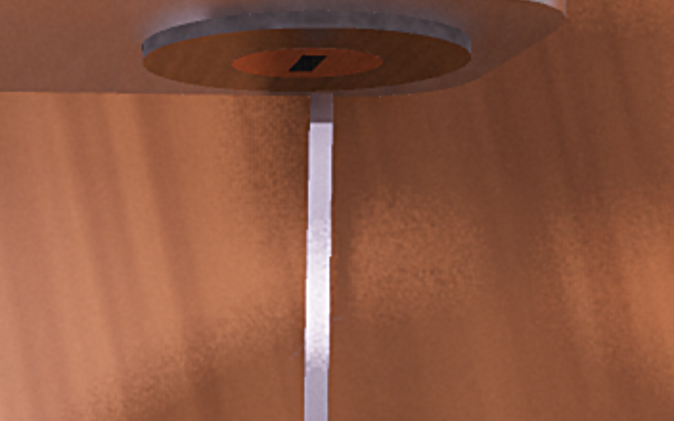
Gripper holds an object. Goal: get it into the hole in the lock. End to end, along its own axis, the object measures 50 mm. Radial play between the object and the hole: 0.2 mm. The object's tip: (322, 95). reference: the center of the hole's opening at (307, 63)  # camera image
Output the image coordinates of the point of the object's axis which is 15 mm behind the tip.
(319, 269)
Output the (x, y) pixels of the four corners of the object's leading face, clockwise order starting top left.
(311, 93), (332, 93), (333, 97), (311, 97)
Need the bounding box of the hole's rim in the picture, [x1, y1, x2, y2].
[287, 54, 328, 71]
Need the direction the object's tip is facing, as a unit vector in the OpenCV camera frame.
[0.01, -0.99, 0.15]
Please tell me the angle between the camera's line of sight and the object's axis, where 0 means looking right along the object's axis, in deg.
80
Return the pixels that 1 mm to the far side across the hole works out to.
2.2
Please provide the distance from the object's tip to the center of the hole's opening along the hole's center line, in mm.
2.7
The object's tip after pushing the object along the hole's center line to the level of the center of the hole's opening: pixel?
(321, 65)
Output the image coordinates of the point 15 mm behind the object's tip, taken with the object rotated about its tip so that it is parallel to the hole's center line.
(325, 269)
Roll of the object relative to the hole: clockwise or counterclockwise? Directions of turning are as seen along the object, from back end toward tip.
counterclockwise
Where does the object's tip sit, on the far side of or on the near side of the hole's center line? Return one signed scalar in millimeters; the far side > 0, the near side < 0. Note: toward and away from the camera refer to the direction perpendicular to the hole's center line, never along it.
+1.1
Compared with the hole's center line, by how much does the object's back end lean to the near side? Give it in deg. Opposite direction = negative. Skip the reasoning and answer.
0
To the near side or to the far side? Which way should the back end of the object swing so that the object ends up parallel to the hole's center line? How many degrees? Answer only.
0°
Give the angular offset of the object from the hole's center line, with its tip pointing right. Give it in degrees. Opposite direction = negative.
+2
